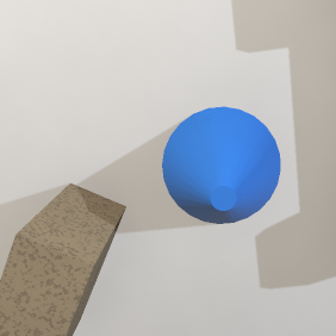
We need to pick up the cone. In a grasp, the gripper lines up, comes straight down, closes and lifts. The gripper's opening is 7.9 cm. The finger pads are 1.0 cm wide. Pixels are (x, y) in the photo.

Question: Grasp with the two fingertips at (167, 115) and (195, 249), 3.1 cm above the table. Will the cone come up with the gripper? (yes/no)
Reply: no
